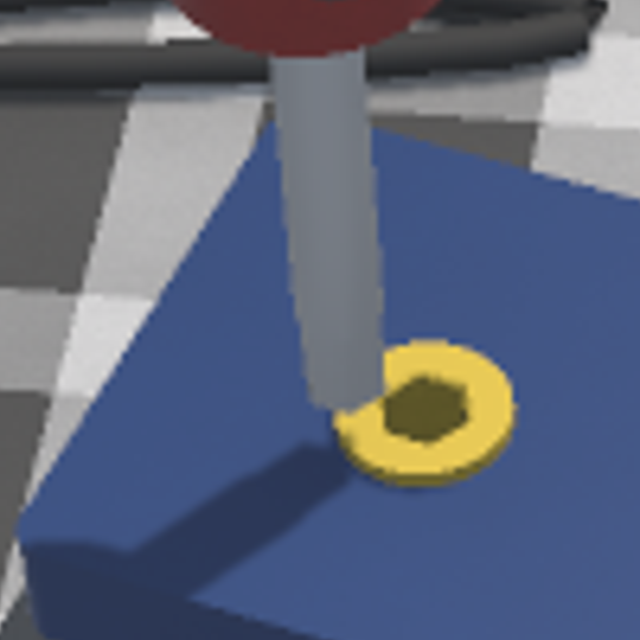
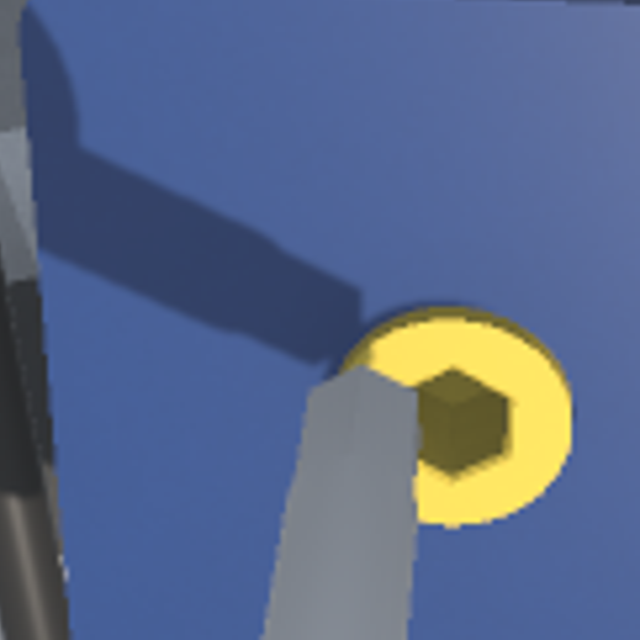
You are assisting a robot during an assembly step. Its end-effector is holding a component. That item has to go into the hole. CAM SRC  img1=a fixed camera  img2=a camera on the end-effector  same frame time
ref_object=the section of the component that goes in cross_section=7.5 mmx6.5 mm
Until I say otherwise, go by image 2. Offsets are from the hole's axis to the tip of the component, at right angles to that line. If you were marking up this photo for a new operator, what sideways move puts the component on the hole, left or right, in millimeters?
Right, 5 mm
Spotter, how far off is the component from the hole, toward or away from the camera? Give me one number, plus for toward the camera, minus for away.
+4 mm
